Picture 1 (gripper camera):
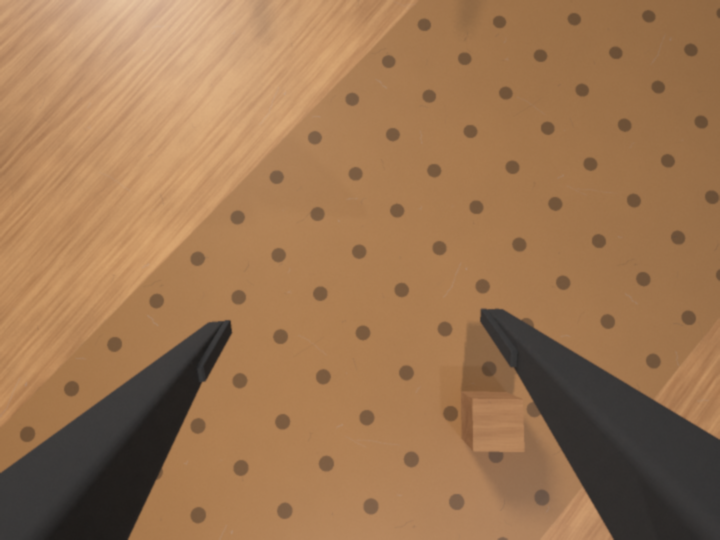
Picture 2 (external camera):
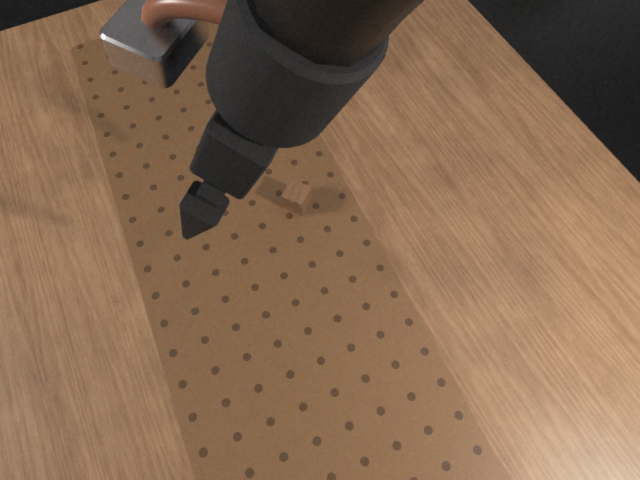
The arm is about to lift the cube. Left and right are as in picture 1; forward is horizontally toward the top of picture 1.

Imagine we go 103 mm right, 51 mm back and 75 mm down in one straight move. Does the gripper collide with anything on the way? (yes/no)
yes
